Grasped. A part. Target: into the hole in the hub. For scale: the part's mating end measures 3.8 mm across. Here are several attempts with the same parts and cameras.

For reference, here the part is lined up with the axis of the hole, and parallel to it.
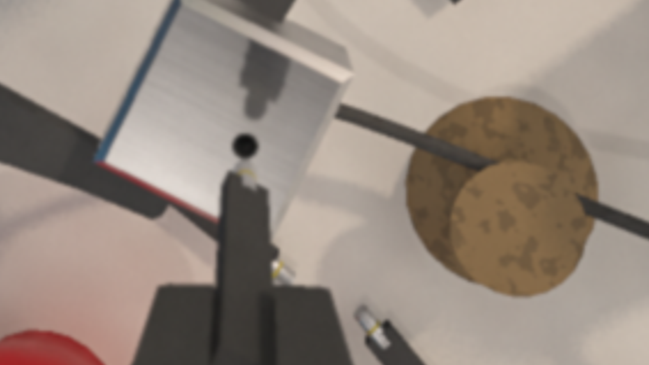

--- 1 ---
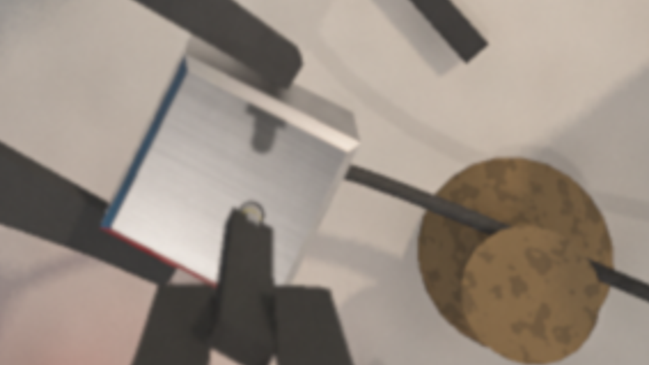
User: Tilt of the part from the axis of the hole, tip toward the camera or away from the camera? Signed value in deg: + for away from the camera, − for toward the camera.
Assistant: +10

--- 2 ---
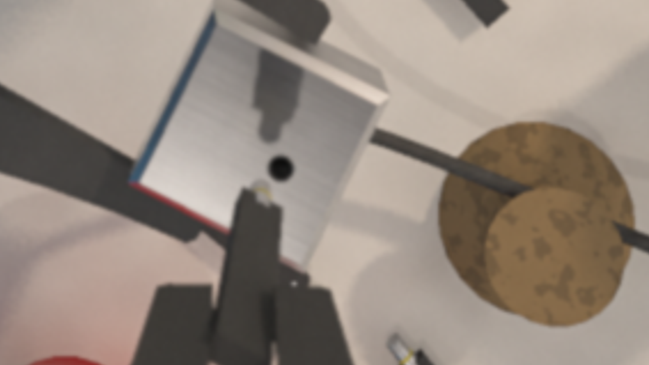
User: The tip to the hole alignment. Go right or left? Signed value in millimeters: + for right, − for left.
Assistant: +3.3
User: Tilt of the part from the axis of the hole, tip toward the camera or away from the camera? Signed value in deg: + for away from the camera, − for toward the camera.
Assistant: +4

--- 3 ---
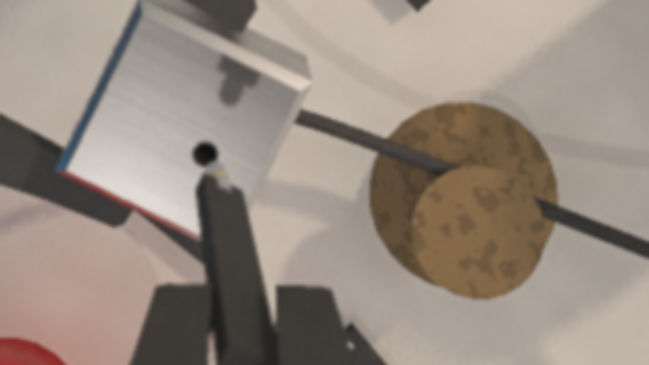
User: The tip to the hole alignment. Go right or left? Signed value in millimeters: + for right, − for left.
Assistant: -1.9
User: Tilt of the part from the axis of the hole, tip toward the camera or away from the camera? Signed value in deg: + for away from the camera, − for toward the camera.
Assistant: +1

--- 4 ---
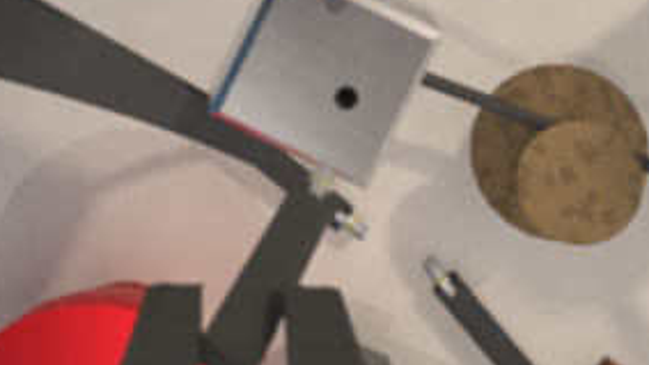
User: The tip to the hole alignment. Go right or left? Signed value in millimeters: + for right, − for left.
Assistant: +6.7
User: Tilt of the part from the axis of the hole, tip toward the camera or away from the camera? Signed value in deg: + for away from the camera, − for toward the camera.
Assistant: +4

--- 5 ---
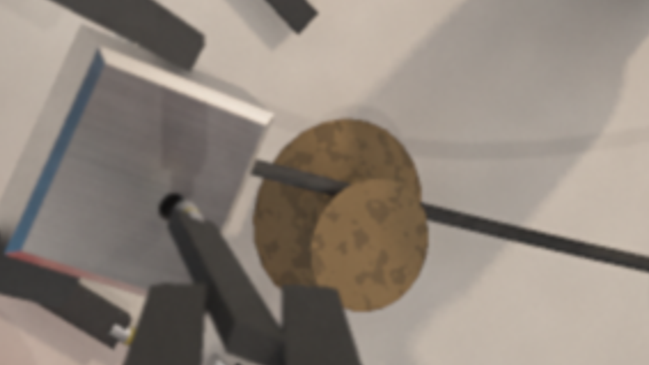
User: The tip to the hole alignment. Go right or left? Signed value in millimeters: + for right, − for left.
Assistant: -1.3
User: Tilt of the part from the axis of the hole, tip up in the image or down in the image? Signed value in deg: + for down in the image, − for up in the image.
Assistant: +8

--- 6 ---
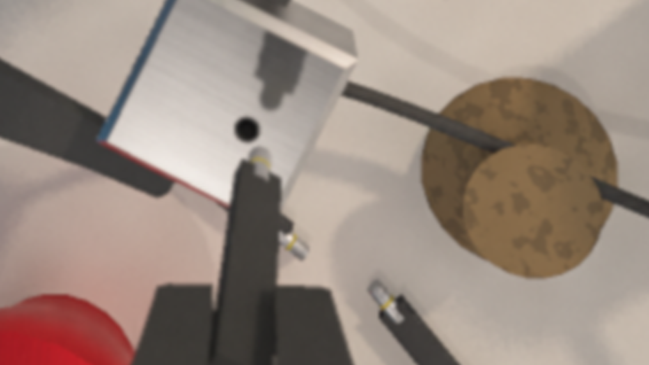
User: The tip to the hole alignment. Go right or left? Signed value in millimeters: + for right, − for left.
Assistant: -2.5
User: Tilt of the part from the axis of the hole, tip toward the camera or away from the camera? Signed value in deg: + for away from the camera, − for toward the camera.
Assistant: -1

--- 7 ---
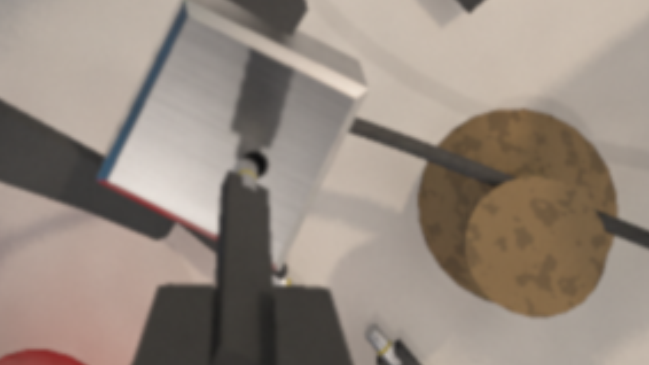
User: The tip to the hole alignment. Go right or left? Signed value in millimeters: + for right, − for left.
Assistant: +1.6
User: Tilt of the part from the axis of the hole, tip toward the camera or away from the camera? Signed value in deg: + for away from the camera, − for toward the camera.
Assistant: 0
